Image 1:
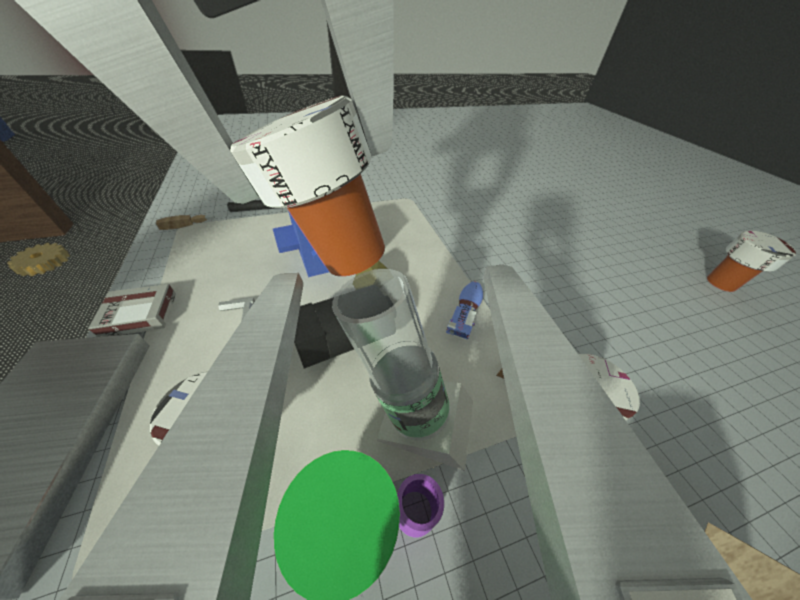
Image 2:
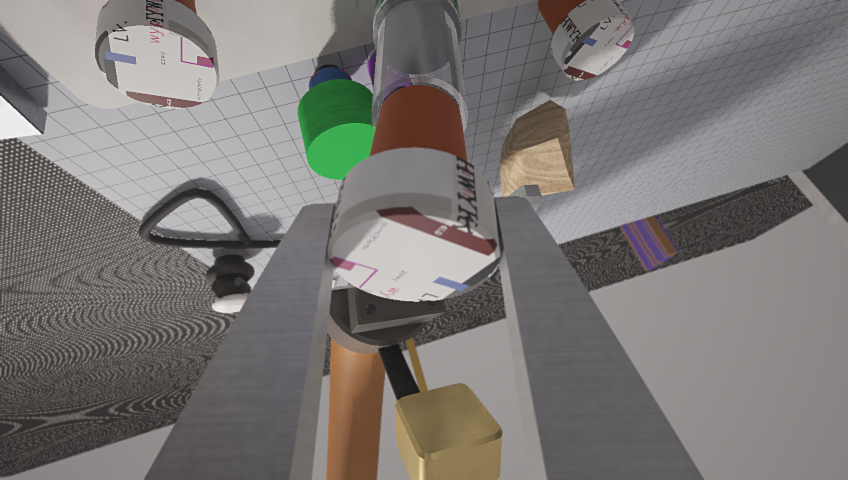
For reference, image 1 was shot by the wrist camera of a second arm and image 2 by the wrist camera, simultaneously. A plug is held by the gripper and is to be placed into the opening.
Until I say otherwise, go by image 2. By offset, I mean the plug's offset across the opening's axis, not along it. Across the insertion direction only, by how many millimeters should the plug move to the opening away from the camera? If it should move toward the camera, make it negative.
+9 mm

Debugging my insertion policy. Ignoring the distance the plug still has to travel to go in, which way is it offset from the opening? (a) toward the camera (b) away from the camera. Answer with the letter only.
a

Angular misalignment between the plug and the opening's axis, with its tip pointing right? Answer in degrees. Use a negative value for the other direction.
3
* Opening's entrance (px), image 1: (370, 293)
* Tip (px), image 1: (356, 256)
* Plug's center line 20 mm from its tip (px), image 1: (332, 208)
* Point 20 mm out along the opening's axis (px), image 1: (351, 249)
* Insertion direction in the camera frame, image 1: [0.25, 0.72, 0.64]
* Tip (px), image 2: (419, 122)
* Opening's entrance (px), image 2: (419, 120)
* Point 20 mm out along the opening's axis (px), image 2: (421, 164)
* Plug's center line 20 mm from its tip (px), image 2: (417, 173)
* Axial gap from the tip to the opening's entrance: 12 mm
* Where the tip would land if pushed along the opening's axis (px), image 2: (419, 96)
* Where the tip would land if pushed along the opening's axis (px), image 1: (366, 281)

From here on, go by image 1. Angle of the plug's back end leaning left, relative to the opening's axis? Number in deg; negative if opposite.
3

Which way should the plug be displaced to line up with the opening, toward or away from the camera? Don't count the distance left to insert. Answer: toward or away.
toward

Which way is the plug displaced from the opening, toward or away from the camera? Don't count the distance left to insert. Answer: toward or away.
away
